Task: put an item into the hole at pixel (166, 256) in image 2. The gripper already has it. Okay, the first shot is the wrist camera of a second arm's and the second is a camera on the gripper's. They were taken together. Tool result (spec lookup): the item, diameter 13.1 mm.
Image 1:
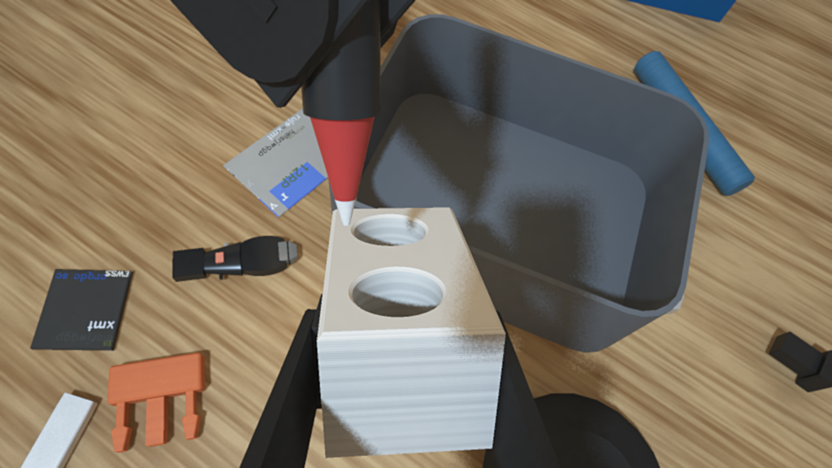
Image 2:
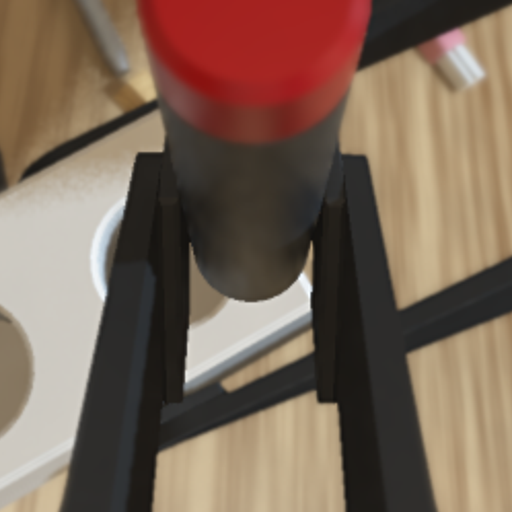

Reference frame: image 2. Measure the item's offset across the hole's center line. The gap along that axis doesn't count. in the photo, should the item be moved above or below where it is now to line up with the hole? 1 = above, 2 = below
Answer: 1

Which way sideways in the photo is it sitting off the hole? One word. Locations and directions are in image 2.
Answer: right

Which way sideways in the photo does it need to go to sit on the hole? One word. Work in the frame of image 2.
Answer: left

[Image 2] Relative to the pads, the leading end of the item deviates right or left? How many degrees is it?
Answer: 0°
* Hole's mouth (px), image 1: (397, 289)
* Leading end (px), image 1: (346, 224)
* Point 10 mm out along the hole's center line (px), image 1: (398, 248)
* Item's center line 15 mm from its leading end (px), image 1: (343, 145)
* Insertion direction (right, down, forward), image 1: [-0.02, 0.90, 0.43]
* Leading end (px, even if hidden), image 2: (250, 272)
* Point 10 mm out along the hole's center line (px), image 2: (162, 244)
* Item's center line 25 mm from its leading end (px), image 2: (251, 235)
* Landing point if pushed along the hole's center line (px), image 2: (250, 293)
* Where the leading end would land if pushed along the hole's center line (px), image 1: (349, 311)
